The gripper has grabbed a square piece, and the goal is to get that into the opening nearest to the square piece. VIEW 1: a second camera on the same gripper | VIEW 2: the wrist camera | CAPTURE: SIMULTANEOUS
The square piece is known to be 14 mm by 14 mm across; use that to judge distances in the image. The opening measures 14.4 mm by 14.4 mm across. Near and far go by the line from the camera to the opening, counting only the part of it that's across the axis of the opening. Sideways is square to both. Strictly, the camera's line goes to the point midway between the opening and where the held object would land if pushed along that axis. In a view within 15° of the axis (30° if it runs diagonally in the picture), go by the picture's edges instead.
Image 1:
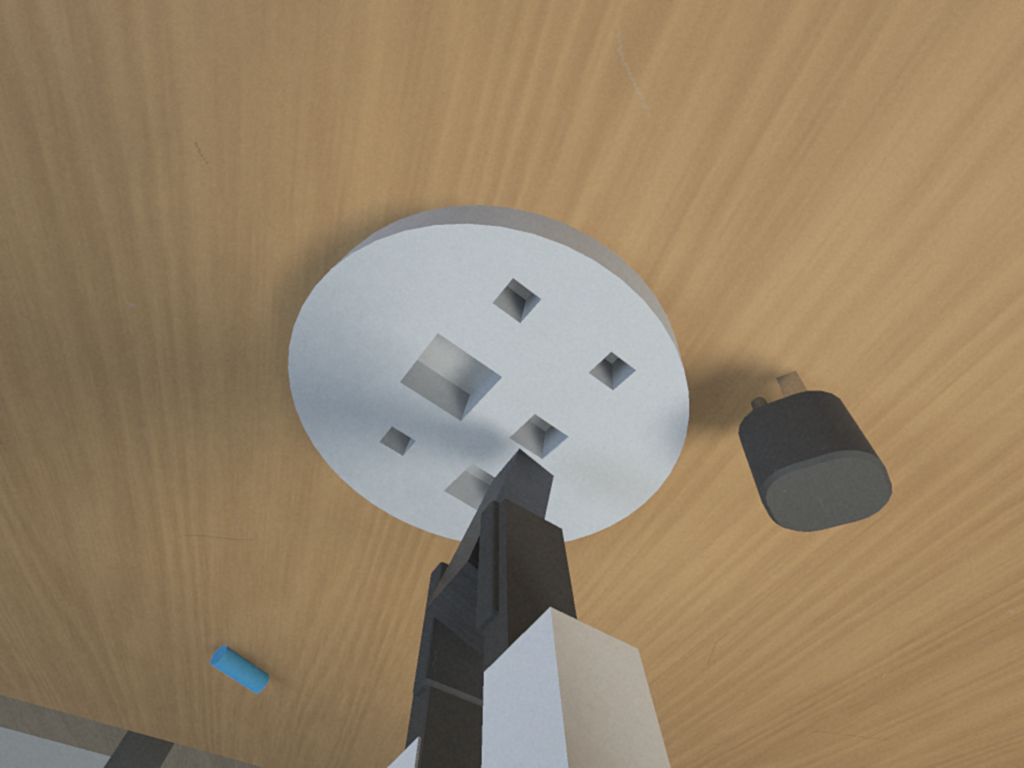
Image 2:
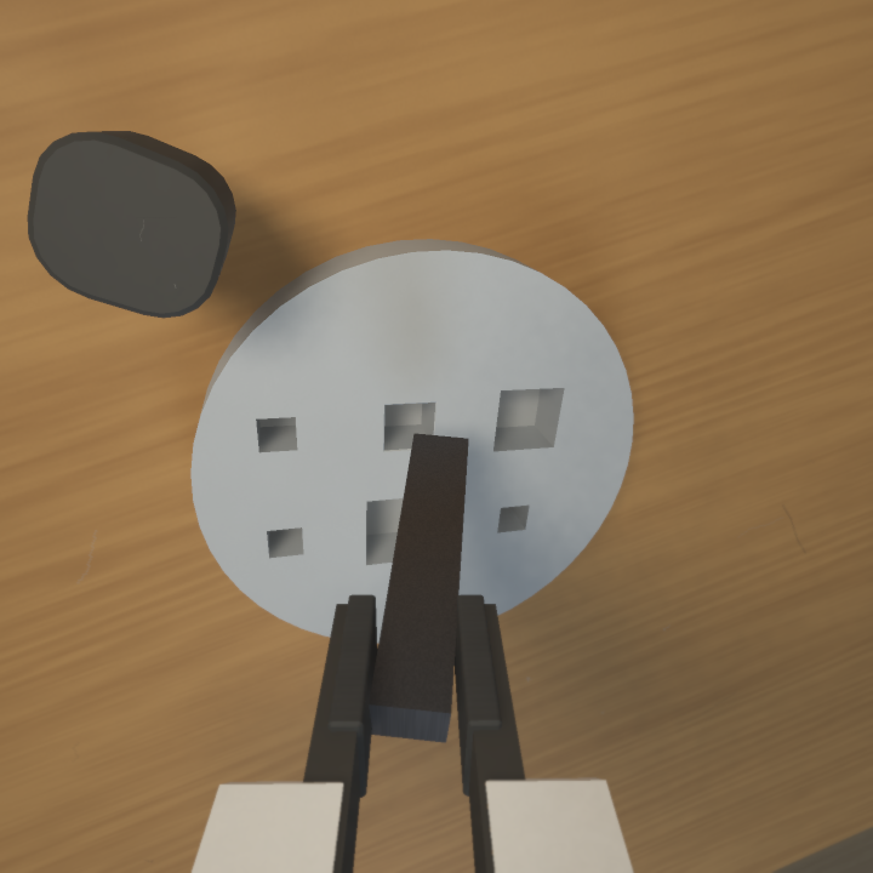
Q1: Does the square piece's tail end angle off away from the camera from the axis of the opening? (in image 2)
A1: yes

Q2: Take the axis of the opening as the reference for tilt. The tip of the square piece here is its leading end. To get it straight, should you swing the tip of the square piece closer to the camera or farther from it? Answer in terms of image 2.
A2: farther

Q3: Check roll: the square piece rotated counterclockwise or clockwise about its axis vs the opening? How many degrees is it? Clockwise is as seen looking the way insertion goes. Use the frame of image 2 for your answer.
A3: counterclockwise, 2°

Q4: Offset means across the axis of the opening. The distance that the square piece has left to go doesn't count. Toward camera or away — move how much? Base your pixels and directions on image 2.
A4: 2.6 mm toward the camera.

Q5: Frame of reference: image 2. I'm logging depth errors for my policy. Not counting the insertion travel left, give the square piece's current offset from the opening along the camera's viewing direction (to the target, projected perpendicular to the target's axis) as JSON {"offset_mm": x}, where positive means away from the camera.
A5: {"offset_mm": 2.6}

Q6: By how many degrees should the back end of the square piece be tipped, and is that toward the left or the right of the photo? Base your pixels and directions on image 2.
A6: 23°, toward the right.

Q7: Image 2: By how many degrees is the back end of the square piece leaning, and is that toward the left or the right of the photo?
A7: 23°, toward the left.

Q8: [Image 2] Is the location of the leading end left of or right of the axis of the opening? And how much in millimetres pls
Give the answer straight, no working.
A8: right, 4.0 mm

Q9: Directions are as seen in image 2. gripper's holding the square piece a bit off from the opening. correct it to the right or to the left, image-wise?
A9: to the left

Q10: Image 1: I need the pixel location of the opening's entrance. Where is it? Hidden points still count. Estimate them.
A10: (538, 437)

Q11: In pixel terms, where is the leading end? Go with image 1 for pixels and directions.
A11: (523, 477)

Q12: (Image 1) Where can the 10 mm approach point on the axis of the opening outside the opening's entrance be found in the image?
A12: (535, 458)

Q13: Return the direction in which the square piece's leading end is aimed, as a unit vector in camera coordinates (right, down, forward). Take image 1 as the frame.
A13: [0.16, -0.19, 0.97]

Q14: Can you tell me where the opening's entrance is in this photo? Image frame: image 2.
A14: (409, 427)

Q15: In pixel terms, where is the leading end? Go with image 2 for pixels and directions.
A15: (439, 455)

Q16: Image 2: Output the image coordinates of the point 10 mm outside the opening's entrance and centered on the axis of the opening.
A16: (417, 443)

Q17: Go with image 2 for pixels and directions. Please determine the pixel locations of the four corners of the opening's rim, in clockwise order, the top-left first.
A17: (385, 405), (435, 402), (432, 447), (384, 451)

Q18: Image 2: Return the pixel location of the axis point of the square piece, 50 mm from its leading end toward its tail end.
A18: (419, 633)

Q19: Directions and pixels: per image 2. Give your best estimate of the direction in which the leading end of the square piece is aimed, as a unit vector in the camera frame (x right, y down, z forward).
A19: [0.09, -0.68, 0.73]

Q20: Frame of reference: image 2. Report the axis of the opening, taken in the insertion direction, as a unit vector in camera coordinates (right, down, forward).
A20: [-0.25, -0.46, 0.85]

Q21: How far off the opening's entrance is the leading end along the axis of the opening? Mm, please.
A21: 15.7 mm

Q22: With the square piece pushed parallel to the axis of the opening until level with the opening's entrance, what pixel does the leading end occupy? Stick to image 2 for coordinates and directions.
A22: (426, 428)

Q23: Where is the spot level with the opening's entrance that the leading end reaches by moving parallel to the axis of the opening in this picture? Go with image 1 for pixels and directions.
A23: (528, 444)

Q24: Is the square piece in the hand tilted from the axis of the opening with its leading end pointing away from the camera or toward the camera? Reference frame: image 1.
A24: away

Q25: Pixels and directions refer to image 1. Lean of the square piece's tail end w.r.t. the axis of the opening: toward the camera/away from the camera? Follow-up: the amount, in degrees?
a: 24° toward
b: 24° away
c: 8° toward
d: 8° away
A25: a
